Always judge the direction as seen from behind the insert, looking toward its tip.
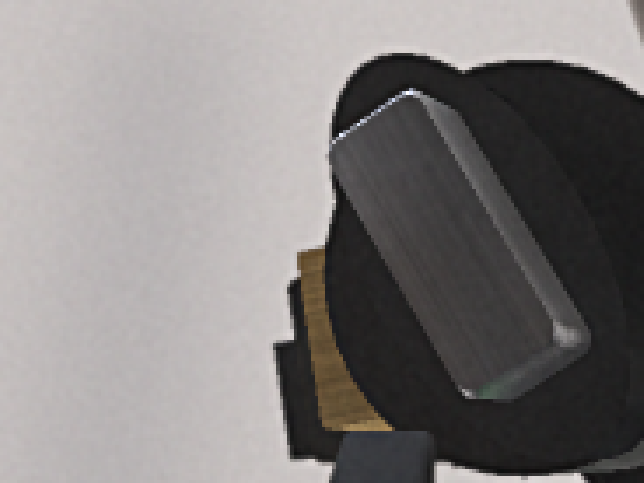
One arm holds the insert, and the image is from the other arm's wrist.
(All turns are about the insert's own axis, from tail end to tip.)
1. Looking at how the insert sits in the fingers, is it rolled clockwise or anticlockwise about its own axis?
clockwise
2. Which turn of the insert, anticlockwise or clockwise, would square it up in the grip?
anticlockwise
